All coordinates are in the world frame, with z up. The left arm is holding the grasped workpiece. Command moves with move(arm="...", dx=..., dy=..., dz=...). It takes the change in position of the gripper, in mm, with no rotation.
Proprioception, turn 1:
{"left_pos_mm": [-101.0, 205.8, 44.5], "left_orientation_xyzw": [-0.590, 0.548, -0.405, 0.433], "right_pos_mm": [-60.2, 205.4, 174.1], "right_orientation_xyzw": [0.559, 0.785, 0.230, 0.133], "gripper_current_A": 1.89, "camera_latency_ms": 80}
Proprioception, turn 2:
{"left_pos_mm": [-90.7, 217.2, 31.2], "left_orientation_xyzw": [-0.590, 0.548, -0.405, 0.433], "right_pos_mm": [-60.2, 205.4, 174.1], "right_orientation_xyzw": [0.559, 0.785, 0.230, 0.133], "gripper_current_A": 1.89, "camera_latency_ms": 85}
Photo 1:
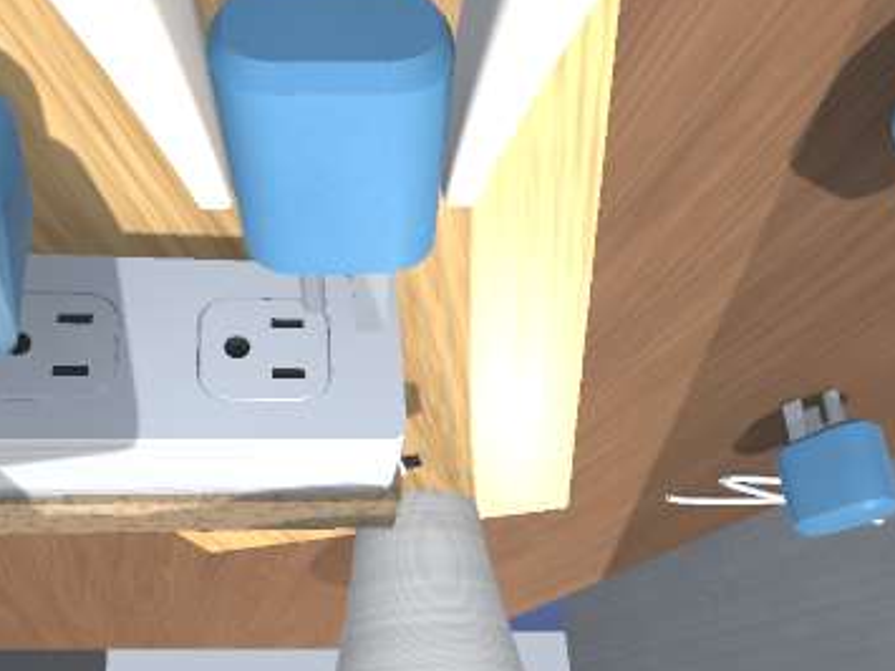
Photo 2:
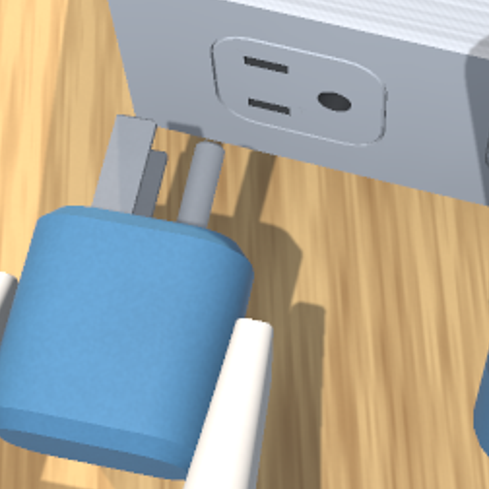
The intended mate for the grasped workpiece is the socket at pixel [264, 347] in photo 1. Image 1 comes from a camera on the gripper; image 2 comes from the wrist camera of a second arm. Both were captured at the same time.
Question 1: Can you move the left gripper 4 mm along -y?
move(arm="left", dx=0.0, dy=-4.0, dz=0.0)
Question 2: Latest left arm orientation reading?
[-0.590, 0.548, -0.405, 0.433]
